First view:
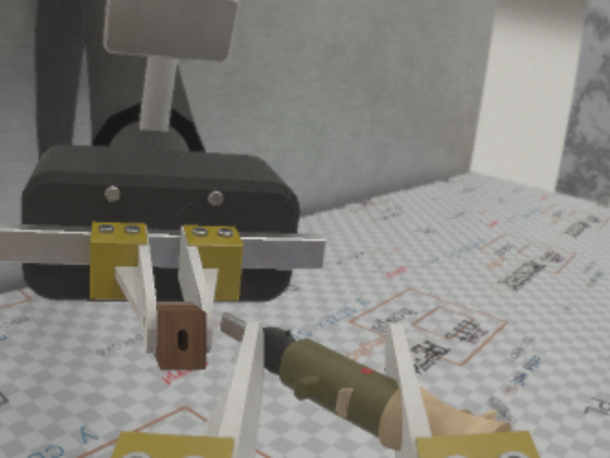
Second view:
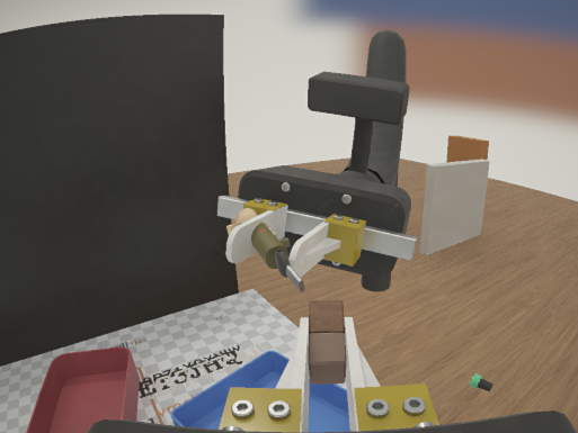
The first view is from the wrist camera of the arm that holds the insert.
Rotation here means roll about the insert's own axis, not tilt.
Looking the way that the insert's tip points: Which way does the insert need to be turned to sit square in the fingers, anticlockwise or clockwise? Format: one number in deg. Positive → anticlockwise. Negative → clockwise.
+13

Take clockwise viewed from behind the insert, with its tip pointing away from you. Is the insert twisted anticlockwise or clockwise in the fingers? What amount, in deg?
13 deg clockwise
